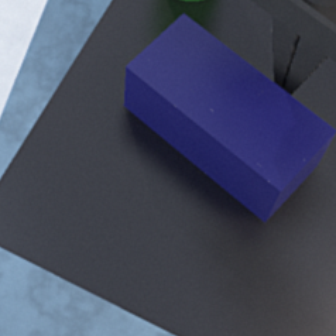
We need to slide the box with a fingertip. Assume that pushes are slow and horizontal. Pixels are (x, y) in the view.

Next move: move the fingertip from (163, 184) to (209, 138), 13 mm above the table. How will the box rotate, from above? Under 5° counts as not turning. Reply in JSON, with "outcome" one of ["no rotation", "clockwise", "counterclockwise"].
{"outcome": "no rotation"}
